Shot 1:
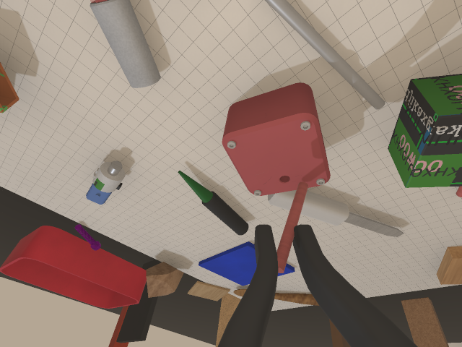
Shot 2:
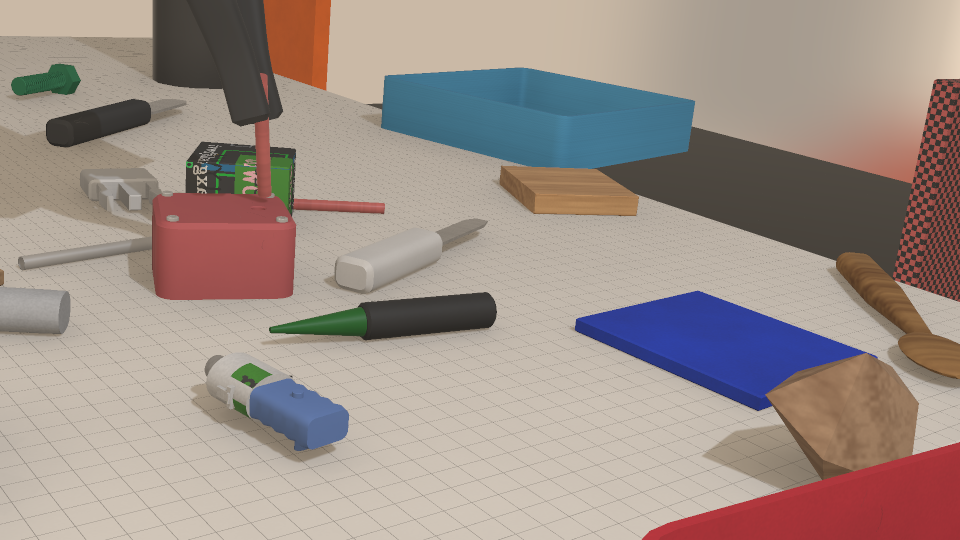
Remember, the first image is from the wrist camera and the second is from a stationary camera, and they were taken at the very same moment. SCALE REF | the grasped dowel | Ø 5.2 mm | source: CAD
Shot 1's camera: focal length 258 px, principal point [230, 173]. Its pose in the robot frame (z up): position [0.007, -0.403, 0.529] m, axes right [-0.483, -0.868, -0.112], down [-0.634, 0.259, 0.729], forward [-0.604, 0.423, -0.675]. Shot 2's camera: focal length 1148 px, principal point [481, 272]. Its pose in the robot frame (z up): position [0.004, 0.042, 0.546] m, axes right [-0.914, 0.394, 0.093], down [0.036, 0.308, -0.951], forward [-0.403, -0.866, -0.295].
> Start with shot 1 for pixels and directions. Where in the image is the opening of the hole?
[284, 179]
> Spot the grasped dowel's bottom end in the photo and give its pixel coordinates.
[303, 185]
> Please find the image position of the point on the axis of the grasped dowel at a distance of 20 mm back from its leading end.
[294, 215]
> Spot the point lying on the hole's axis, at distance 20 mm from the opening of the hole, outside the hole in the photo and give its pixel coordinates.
[286, 210]
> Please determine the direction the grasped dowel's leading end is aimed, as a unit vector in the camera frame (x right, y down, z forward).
[0.39, -0.68, 0.62]
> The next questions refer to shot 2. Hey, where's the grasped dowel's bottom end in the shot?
[264, 194]
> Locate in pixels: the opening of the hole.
[258, 208]
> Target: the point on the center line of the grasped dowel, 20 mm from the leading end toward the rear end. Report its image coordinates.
[262, 147]
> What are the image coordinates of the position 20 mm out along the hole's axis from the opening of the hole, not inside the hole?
[260, 155]
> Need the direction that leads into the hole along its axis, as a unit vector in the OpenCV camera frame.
[-0.09, 0.95, 0.30]
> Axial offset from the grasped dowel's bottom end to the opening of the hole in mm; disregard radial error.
3.1 mm
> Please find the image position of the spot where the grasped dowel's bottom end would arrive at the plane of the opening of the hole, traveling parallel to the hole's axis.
[264, 202]
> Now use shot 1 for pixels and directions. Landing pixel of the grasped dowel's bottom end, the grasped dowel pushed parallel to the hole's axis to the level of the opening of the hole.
[302, 180]
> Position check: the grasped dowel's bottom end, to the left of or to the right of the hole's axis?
Right
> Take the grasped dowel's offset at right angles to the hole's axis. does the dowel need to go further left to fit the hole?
yes
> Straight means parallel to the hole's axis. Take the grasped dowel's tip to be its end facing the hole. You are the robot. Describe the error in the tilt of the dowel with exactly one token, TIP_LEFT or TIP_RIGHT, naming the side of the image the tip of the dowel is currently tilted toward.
TIP_RIGHT
